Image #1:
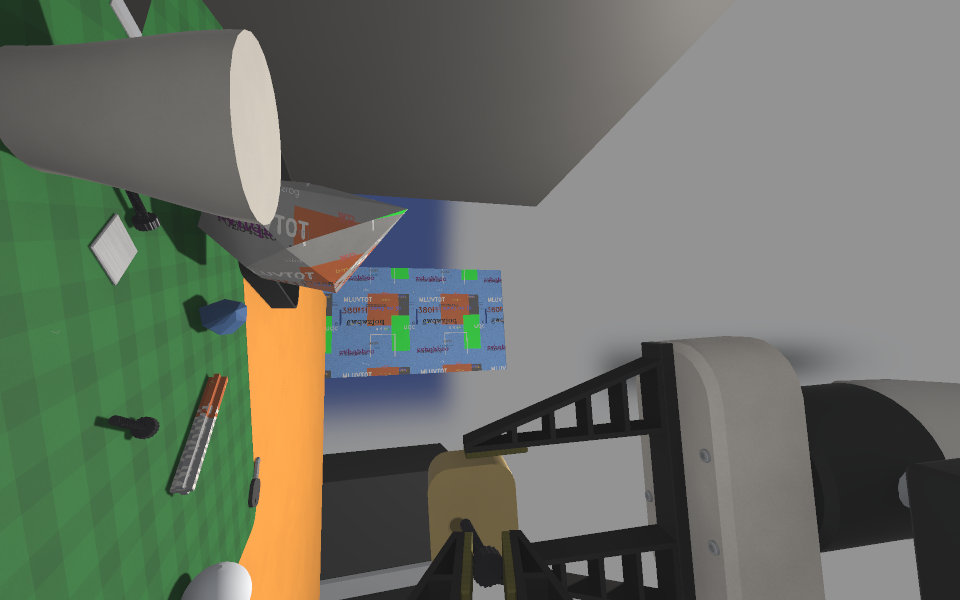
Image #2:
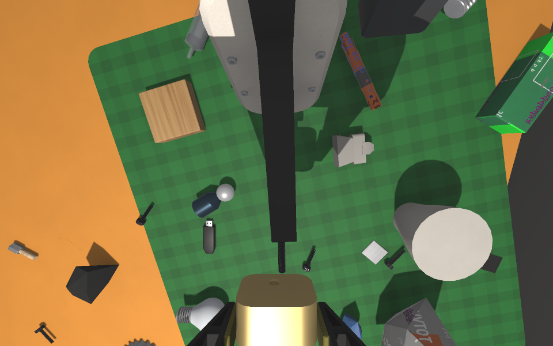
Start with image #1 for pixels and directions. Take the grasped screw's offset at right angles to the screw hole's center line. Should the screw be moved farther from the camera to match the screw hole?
Yes
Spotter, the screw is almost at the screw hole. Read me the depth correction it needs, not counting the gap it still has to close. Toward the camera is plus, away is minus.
-4 mm
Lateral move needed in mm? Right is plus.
-3 mm
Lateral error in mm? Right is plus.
3 mm
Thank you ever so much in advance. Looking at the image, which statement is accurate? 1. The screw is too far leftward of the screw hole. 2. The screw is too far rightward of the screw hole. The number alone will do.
2
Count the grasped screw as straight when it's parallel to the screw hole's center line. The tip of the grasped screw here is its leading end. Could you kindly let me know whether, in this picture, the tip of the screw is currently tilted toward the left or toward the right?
The tip is tilted toward the left.
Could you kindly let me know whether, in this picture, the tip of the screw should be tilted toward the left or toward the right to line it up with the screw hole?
The tip should be tilted toward the right.
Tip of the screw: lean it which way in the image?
Right
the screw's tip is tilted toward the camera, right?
yes
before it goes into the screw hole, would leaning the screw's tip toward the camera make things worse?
yes
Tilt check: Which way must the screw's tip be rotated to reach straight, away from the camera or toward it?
The tip must be rotated 2° away from the camera.
